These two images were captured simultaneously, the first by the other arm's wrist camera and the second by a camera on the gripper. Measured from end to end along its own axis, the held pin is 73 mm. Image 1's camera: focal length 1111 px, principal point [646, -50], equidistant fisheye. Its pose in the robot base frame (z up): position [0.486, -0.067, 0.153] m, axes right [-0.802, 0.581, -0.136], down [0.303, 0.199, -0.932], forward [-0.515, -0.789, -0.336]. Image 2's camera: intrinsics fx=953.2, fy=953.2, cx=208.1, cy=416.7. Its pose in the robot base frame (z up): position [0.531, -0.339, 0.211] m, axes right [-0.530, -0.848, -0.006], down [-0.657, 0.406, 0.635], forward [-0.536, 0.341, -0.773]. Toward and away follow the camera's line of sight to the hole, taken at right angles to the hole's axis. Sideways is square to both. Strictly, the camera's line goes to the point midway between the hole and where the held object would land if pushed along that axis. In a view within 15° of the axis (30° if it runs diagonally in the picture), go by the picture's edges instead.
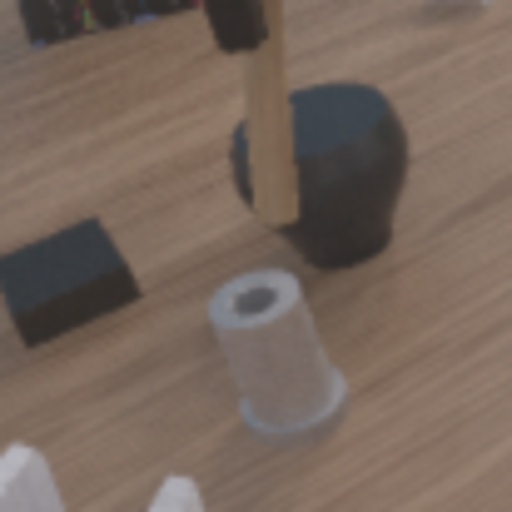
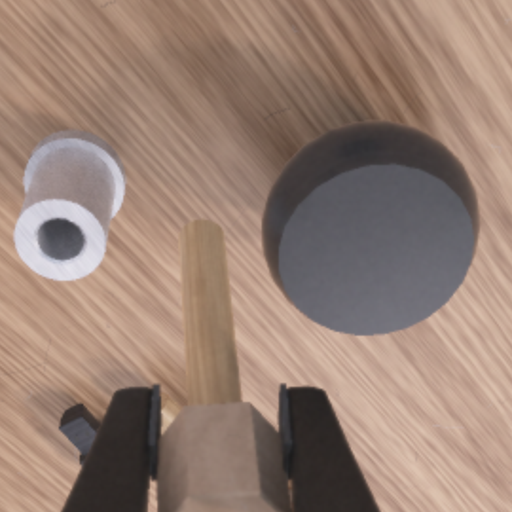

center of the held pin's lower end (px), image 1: [277, 214]
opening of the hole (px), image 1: [253, 298]
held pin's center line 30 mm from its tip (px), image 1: [265, 89]
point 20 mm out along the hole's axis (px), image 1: [222, 215]
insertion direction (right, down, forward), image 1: [0.14, 0.93, 0.34]
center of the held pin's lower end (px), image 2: [201, 237]
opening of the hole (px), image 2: [60, 241]
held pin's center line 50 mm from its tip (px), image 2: [216, 420]
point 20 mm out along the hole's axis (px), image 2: [47, 291]
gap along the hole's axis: 1.1 mm
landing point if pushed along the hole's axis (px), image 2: [201, 235]
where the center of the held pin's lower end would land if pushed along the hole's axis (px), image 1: [278, 218]

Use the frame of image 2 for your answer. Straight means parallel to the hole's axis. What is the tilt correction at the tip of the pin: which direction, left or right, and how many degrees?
Right, 5.6°

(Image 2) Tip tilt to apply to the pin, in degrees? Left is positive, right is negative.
-5.6°

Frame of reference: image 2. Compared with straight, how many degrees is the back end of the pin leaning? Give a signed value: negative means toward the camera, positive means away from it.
+9.8°

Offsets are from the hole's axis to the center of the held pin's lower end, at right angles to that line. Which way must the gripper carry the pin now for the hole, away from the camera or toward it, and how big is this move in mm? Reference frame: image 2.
Away from the camera, 6.8 mm.

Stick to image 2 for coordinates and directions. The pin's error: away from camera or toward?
Toward the camera.

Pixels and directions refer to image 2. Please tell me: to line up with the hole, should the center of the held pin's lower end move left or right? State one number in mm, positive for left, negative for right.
29.3

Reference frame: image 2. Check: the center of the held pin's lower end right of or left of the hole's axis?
right
